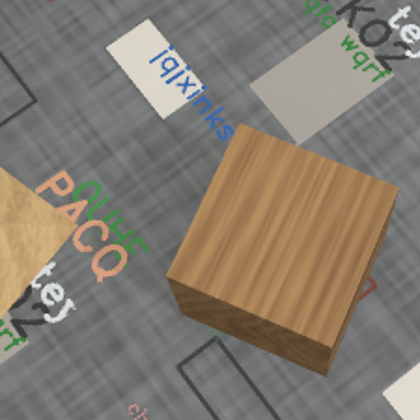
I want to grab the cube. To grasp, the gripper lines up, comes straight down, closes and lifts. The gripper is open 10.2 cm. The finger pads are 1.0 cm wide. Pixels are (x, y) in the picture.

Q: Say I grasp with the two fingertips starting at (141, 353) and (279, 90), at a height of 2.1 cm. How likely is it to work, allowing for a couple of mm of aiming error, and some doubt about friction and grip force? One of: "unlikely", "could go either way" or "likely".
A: likely
